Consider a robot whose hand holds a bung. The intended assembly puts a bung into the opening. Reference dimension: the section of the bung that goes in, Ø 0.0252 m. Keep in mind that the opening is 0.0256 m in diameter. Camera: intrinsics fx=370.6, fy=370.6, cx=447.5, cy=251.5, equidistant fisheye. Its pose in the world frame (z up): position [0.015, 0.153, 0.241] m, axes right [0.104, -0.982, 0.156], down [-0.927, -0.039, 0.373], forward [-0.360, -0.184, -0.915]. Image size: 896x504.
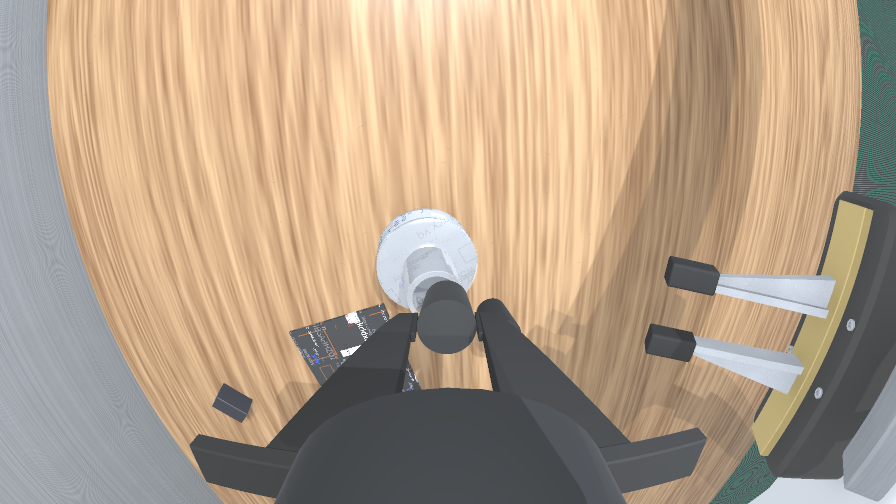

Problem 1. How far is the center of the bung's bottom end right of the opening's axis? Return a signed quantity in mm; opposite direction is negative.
5.0

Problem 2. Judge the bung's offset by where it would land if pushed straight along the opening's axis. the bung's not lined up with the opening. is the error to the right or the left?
to the right

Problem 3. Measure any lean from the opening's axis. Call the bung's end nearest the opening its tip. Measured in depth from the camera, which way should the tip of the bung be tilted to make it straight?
Toward the camera

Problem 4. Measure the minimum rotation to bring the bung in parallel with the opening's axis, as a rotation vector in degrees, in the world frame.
[9, -9, 0]

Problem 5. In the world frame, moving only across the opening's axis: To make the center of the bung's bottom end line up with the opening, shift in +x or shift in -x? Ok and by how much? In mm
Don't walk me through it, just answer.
-x, 1.4 mm

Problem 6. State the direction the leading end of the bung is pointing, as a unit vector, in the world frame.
[-0.15, -0.16, -0.97]

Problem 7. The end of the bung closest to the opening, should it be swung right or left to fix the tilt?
It should be swung left.

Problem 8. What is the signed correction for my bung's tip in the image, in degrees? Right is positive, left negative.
-6°
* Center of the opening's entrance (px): [435, 297]
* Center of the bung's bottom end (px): [446, 301]
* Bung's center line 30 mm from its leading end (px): [446, 323]
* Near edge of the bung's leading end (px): [441, 280]
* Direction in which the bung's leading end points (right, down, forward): [-0.01, -0.21, 0.98]
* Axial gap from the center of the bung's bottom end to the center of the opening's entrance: 6.3 mm
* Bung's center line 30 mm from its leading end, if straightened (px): [456, 332]
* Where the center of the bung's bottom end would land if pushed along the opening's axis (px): [444, 295]
